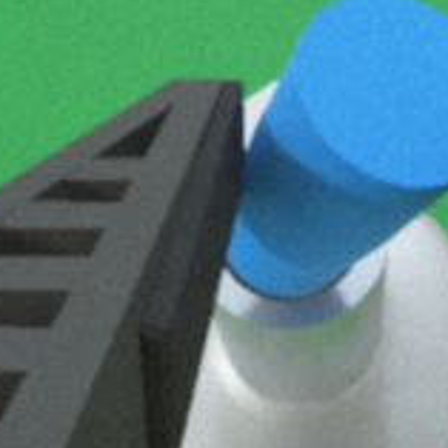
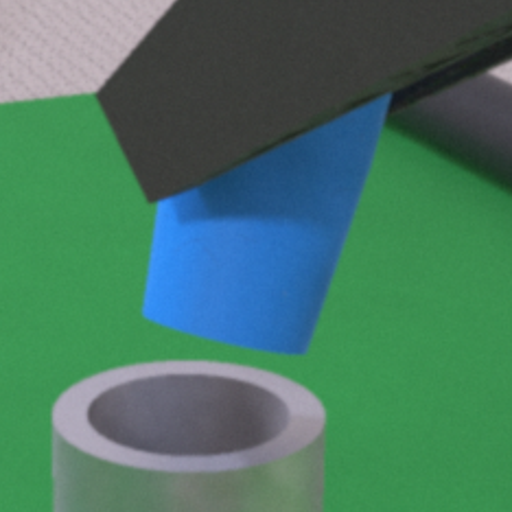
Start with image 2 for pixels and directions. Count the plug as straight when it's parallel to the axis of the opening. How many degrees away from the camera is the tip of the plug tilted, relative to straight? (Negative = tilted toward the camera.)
-15.7°
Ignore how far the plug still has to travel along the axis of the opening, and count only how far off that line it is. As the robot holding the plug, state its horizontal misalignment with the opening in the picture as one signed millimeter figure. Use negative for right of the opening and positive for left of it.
-3.0 mm
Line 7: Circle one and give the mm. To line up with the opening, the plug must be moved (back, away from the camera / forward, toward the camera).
Back, away from the camera, 2.7 mm
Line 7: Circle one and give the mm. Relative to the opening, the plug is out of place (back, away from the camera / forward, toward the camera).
Forward, toward the camera, 2.7 mm
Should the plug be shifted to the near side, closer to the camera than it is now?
No
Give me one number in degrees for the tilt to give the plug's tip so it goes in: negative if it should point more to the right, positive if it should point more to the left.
-12.9°
